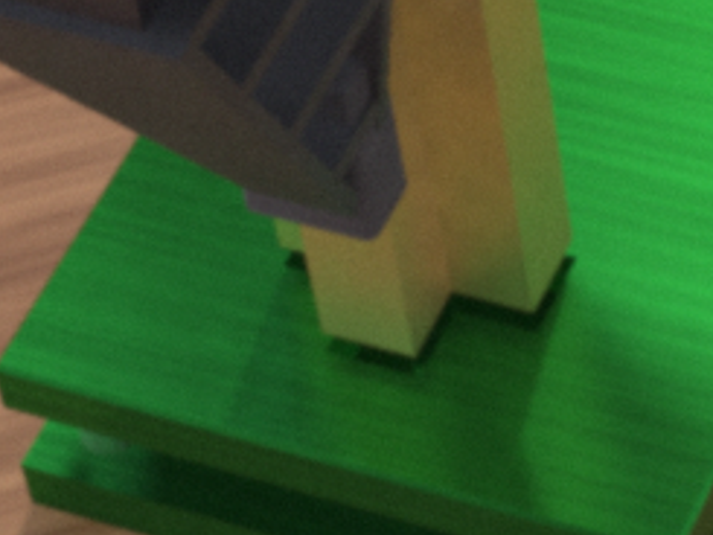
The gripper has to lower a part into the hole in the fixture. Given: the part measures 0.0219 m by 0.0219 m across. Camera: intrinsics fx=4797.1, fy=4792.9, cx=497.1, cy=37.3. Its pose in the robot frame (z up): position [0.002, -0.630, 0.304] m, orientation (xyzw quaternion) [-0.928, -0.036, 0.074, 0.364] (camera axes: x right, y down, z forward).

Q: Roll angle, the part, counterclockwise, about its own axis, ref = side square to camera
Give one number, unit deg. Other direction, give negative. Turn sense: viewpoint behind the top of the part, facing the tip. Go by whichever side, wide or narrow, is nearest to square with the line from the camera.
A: -32

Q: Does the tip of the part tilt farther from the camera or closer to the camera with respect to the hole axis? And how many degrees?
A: 0°

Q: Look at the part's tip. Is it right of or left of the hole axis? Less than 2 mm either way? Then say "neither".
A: neither

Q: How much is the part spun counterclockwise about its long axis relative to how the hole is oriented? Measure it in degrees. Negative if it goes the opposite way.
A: 0

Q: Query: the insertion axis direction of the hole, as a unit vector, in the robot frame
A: [0.00, 0.00, -1.00]

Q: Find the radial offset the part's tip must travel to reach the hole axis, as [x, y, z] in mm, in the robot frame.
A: [0.0, 0.0, 0.0]

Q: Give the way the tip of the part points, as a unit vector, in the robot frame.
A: [0.00, 0.00, -1.00]
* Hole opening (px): (429, 261)
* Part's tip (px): (427, 251)
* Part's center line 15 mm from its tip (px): (403, 124)
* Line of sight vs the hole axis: 41°
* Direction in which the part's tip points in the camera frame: [0.11, 0.68, 0.72]
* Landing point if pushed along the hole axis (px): (429, 261)
